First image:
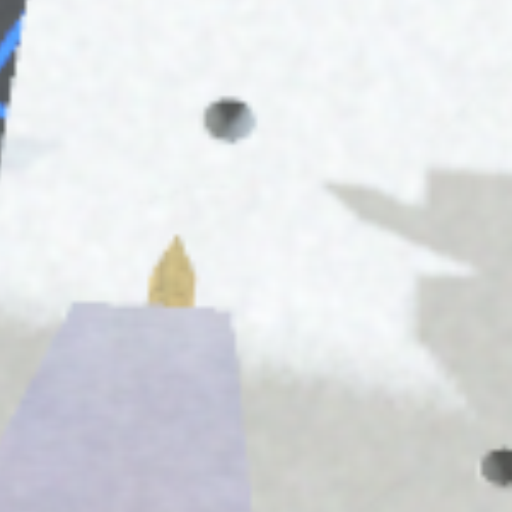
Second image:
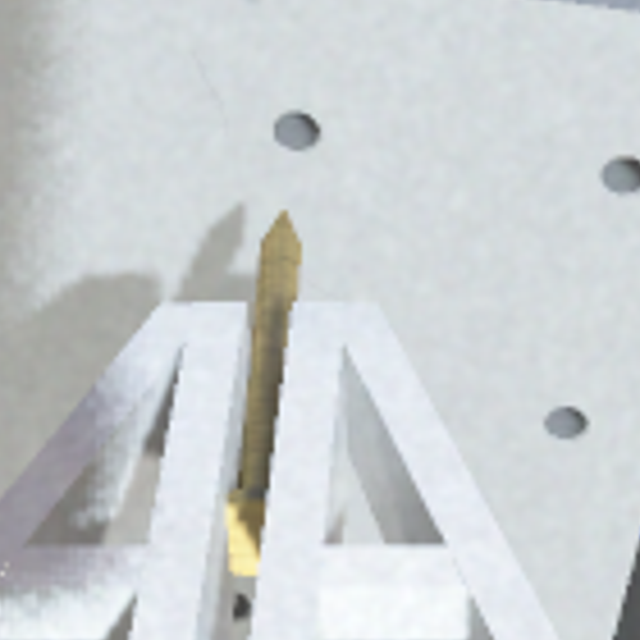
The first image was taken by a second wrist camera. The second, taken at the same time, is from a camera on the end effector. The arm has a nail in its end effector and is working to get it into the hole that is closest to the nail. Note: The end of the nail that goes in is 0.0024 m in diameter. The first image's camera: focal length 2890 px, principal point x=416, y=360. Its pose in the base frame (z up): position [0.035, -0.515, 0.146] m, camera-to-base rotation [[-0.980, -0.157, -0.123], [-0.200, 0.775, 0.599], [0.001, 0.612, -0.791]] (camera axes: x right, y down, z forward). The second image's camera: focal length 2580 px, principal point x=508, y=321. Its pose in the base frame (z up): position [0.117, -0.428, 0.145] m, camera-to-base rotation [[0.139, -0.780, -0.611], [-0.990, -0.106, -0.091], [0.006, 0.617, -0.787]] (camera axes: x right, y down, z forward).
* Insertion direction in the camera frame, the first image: [0.00, -0.61, 0.79]
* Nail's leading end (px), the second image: x=283, y=211
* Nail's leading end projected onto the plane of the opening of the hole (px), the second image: x=295, y=104
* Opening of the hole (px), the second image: x=296, y=133
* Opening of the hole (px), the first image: x=229, y=123
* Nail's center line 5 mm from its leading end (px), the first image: x=171, y=295
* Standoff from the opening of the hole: 11.2 mm
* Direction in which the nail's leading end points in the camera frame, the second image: [-0.02, -0.62, 0.79]
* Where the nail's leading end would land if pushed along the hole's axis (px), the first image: x=190, y=120

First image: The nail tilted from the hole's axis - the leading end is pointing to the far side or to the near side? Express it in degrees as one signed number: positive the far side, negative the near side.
1
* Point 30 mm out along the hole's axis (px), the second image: x=262, y=452
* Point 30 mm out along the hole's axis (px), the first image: x=197, y=475
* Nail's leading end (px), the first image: x=177, y=238
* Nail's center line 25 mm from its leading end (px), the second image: x=259, y=502
